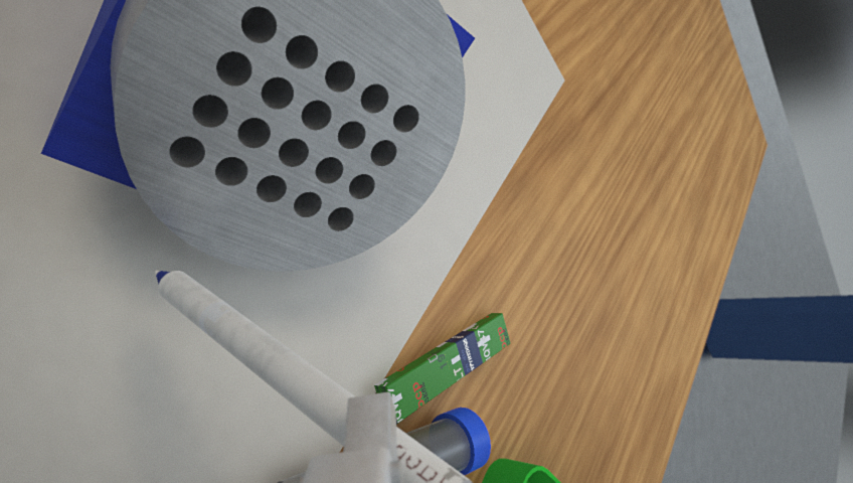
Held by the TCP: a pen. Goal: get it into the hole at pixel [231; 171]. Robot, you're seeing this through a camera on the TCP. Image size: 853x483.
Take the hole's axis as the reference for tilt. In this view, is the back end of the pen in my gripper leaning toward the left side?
No
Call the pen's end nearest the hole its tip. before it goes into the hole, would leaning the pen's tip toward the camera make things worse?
no
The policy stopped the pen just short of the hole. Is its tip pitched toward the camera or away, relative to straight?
Its tip is pitched away from the camera.
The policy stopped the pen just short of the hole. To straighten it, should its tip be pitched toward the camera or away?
Its tip should be pitched toward the camera.
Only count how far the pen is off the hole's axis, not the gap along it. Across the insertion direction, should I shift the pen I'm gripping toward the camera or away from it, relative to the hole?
I should shift it toward the camera.
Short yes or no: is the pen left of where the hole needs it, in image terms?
Yes
